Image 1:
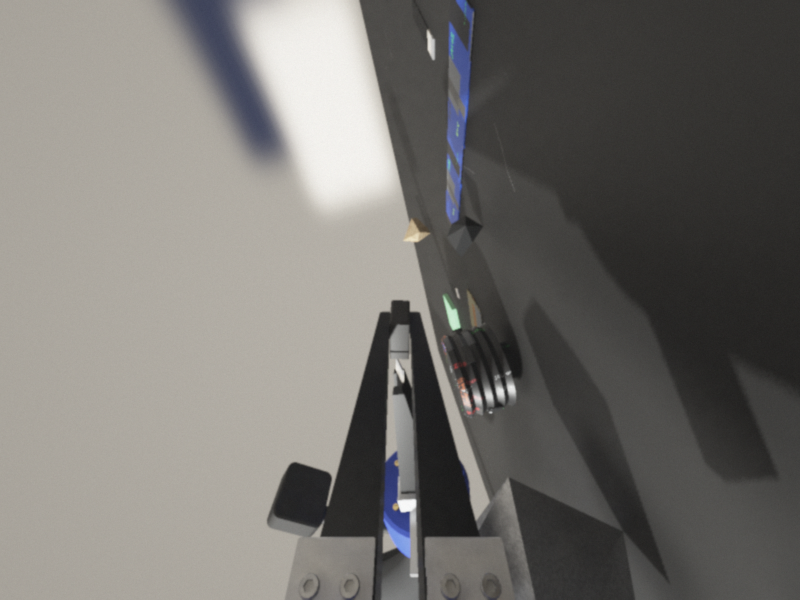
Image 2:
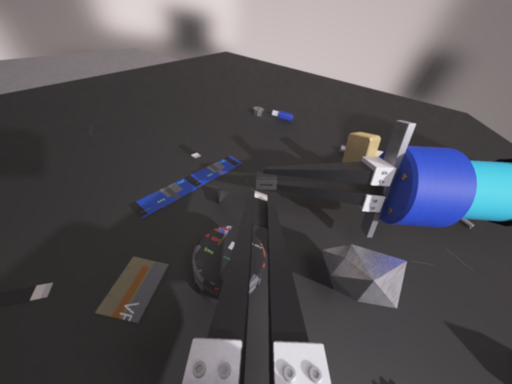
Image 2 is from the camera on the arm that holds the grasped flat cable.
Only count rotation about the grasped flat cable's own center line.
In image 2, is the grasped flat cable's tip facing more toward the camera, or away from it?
away

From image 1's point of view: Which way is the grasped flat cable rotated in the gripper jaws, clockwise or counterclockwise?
counterclockwise

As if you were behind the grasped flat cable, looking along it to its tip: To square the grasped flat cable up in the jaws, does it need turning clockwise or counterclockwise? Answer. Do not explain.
counterclockwise

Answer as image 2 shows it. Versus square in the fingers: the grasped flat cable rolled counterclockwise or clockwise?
clockwise

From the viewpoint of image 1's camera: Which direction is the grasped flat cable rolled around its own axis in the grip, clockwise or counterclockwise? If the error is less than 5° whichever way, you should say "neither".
counterclockwise

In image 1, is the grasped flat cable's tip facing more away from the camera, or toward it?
toward
